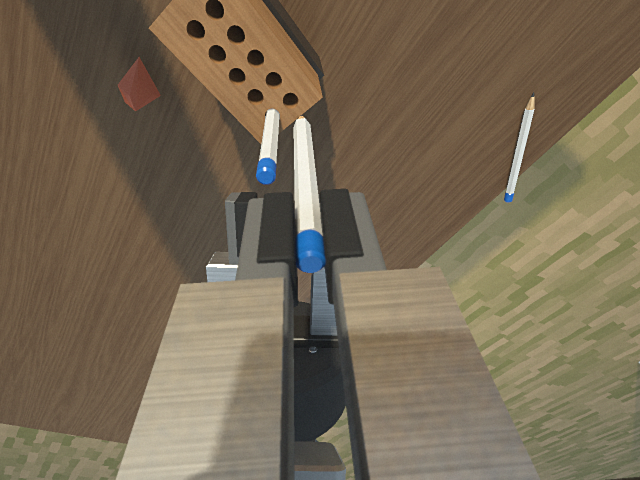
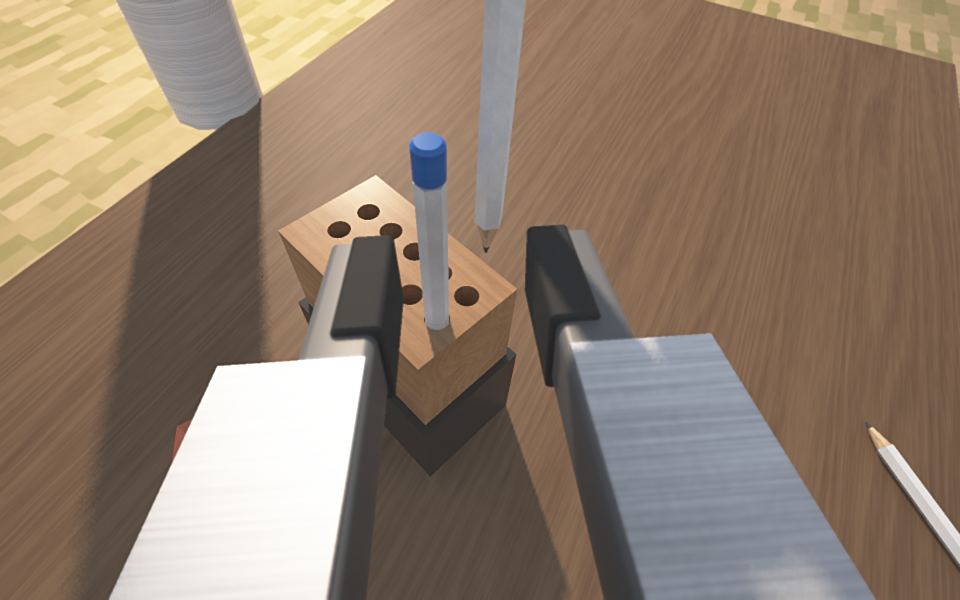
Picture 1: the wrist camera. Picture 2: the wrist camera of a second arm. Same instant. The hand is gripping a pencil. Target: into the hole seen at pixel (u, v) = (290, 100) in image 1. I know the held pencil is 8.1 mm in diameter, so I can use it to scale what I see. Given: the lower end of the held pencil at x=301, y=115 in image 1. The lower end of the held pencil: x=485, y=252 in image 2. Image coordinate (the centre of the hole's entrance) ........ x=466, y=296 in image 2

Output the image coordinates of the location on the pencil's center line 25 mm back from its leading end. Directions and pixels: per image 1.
x=302, y=135
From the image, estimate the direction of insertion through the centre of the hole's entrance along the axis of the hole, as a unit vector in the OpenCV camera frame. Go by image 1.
[-0.06, -0.63, 0.77]
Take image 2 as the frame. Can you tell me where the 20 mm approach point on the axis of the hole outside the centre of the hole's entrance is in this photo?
x=468, y=258
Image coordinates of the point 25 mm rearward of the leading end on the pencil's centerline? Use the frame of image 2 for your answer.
x=490, y=190
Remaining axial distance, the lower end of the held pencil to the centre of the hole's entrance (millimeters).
22.7 mm
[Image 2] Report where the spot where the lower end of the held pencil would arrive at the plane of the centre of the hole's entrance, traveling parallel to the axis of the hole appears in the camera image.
x=482, y=295
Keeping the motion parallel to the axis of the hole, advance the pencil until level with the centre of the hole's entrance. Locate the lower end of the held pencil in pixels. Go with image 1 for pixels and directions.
x=300, y=101
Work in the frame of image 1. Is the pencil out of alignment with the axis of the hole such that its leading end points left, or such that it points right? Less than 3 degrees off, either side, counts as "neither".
neither
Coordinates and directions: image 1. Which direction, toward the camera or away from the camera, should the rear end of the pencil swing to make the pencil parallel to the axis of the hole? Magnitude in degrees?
0 degrees
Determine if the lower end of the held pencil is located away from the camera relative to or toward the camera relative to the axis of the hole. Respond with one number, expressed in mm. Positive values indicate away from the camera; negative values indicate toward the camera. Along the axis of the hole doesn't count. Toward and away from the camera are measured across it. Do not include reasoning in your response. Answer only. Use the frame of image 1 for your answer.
0.2
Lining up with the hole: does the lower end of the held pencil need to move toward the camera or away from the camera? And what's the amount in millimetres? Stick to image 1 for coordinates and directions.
0.2 mm toward
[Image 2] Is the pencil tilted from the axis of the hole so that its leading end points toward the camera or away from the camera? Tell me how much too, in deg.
0 degrees
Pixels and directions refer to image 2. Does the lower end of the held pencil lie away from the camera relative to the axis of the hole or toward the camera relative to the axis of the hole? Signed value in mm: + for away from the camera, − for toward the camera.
0.6
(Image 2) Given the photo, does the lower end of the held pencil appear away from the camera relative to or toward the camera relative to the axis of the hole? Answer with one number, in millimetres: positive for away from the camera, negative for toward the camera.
0.6
